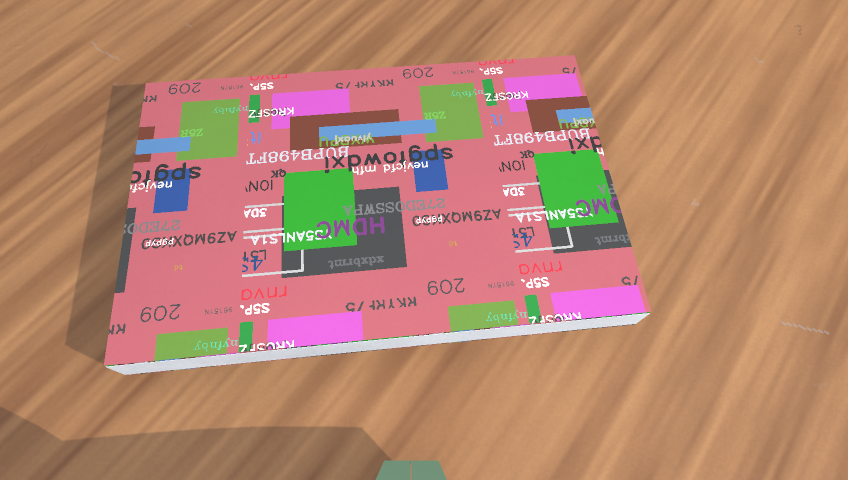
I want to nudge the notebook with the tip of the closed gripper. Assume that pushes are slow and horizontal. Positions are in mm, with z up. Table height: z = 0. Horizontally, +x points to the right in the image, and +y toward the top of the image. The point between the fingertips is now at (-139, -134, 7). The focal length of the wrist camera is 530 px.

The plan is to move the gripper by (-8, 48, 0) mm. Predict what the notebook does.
It slides along with almost no turn.
